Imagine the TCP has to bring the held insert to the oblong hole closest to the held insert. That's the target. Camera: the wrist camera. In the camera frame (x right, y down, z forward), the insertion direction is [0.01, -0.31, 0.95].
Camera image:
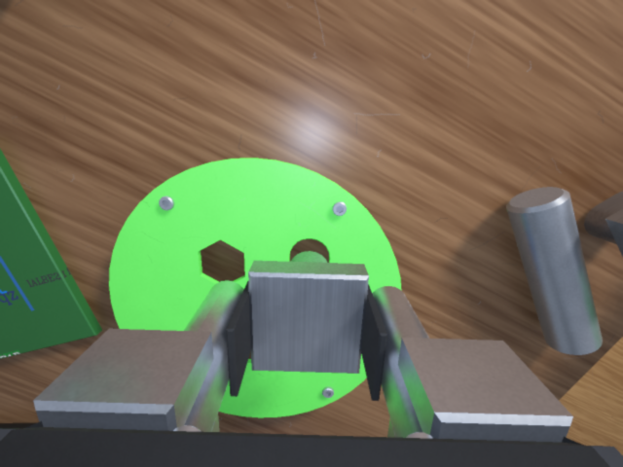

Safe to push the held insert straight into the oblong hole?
Yes. It's lined up and straight, so guide it straight in.
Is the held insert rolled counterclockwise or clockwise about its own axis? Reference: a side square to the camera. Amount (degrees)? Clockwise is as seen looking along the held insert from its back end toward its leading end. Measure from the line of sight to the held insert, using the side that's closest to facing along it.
0 degrees
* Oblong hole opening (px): [309, 267]
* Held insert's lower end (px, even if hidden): [308, 278]
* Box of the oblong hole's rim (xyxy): [289, 239, 329, 293]
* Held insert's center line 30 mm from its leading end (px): [307, 318]
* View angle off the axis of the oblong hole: 24 degrees
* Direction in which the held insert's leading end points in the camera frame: [0.01, -0.31, 0.95]
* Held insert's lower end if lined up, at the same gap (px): [308, 278]
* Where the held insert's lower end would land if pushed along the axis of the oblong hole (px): [309, 267]
